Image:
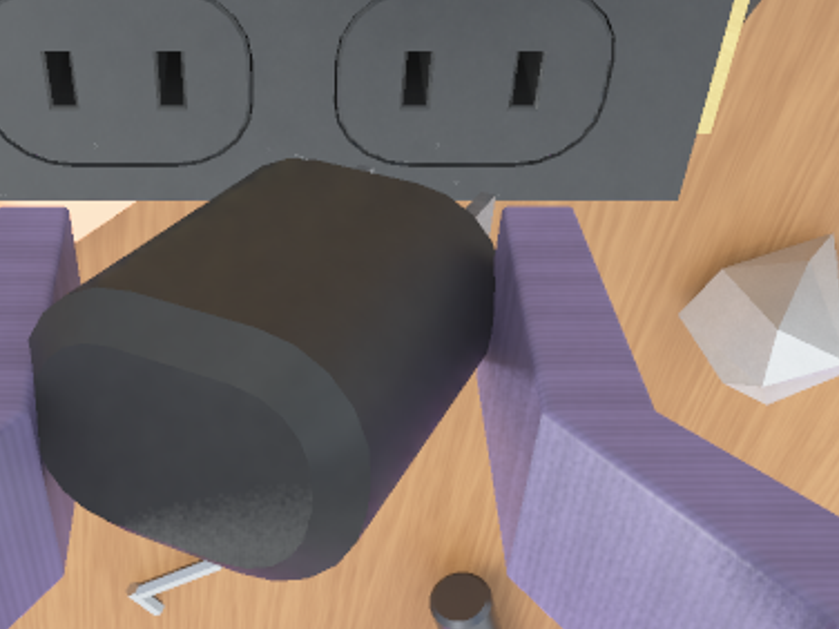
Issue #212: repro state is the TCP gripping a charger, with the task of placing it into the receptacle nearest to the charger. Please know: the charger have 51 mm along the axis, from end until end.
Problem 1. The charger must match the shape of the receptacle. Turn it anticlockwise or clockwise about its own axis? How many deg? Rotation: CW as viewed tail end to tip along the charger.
0 degrees
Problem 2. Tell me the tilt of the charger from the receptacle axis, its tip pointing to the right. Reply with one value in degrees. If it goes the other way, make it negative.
20
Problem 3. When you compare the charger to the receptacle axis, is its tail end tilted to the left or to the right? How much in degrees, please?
Left, 20 degrees
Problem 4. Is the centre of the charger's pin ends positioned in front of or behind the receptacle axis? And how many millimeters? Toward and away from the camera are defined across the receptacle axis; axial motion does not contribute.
In front, 2.9 mm
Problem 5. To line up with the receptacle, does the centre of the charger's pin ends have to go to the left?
No
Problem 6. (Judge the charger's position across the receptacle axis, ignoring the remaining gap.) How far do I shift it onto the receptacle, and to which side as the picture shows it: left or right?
7.2 mm to the right
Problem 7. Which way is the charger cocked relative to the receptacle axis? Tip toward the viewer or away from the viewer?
Away
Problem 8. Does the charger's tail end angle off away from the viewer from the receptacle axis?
No
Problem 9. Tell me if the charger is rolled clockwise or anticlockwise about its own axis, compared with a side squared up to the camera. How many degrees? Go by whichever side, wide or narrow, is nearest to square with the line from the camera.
Anticlockwise, 36 degrees
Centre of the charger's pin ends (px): (424, 207)
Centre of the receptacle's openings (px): (472, 81)
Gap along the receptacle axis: 23.7 mm
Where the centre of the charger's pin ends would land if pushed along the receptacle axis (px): (406, 71)
